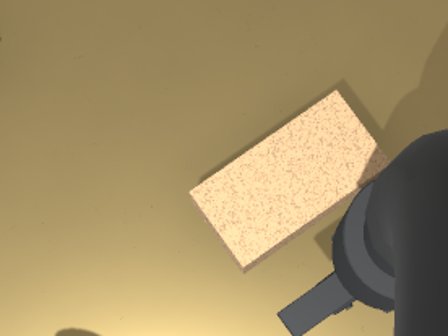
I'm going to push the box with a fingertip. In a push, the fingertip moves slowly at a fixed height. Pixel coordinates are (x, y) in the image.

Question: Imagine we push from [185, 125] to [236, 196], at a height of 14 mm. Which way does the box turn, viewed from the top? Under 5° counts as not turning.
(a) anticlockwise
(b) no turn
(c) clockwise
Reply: a
